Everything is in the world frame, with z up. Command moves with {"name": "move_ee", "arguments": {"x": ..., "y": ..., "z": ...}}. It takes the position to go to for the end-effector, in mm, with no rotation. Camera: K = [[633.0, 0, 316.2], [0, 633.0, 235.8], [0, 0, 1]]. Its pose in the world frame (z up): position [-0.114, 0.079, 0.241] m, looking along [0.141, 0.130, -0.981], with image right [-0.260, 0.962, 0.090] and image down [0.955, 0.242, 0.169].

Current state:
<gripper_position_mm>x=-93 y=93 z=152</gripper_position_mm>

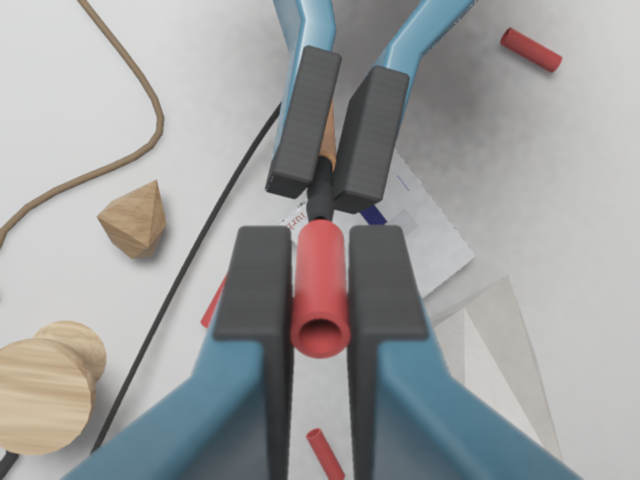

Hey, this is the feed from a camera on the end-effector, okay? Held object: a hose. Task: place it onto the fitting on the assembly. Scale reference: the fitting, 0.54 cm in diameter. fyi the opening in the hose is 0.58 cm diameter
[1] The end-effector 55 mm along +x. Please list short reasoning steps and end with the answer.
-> Now at x=-93 y=93 z=152
Move by x=55 y=0 z=0
x: -93 + 55 = -38
y: 93 + 0 = 93
z: 152 + 0 = 152
Final answer: {"name": "move_ee", "arguments": {"x": -38, "y": 93, "z": 152}}
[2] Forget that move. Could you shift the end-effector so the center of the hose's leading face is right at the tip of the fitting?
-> {"name": "move_ee", "arguments": {"x": -95, "y": 93, "z": 146}}
